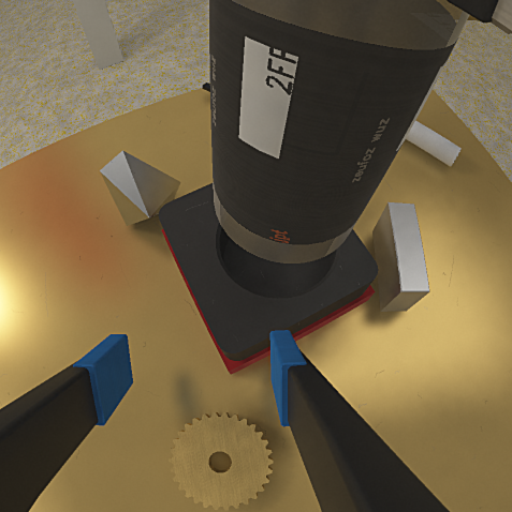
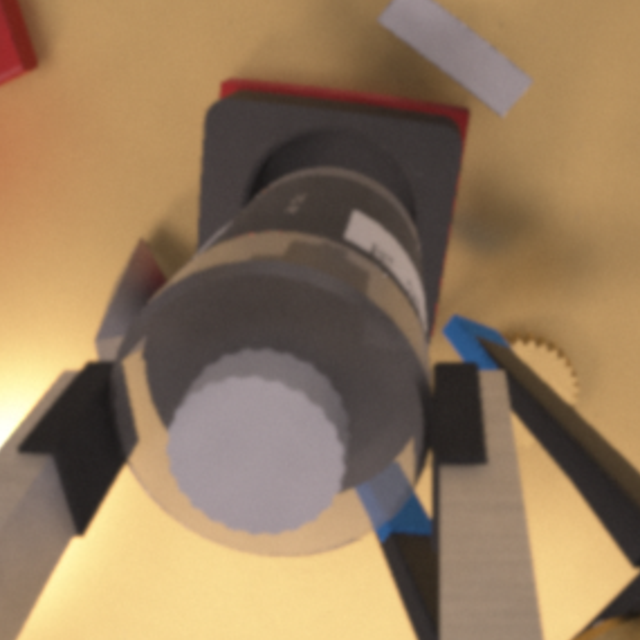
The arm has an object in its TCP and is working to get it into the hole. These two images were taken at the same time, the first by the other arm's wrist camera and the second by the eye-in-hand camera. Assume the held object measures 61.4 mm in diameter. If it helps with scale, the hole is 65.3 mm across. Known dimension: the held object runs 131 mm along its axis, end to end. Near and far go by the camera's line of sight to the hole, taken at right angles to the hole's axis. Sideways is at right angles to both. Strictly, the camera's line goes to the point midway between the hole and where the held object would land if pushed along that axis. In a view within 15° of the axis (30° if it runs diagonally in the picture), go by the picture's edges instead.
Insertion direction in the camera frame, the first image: [0.03, 0.42, 0.91]
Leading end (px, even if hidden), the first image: [285, 200]
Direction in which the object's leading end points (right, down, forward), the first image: [-0.06, 0.43, 0.90]
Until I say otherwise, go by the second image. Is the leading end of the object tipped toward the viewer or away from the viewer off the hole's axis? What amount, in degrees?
Away, 5°
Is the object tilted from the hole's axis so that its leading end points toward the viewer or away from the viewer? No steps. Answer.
Away
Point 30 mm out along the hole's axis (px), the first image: [281, 208]
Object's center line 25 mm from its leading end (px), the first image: [295, 163]
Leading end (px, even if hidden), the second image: [326, 259]
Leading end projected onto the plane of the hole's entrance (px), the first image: [280, 246]
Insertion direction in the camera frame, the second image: [0.00, -0.44, 0.90]
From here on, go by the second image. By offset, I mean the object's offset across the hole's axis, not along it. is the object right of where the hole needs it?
yes
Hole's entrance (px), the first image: [278, 238]
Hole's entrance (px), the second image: [330, 215]
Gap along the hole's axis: 44 mm
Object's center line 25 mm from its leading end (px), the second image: [318, 281]
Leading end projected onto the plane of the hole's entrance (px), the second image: [342, 221]
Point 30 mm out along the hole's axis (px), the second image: [318, 240]
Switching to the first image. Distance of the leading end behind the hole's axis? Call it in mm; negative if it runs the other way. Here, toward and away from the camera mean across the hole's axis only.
-5
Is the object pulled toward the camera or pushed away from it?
pulled
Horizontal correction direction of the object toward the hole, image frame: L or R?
L
